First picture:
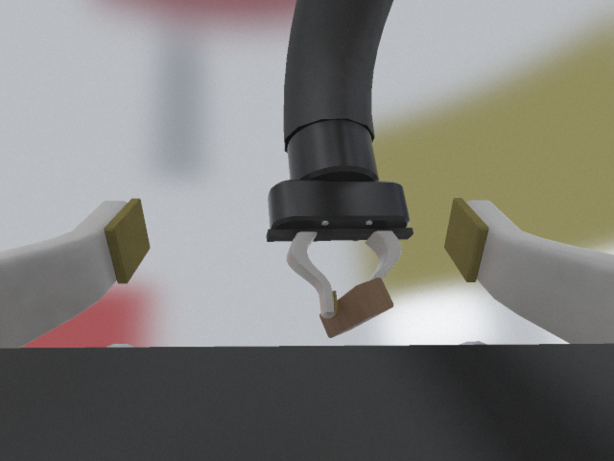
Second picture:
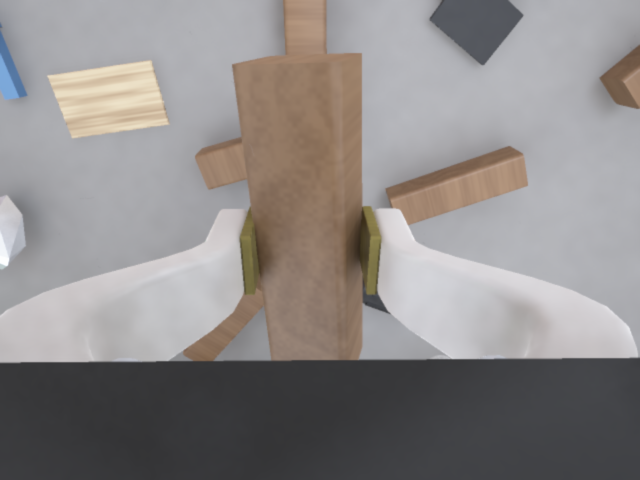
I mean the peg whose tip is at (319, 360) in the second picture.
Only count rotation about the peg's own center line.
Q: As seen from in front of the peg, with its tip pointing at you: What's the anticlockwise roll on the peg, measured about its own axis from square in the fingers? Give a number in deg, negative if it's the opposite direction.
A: 18

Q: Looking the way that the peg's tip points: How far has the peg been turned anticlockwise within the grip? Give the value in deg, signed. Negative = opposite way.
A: -18
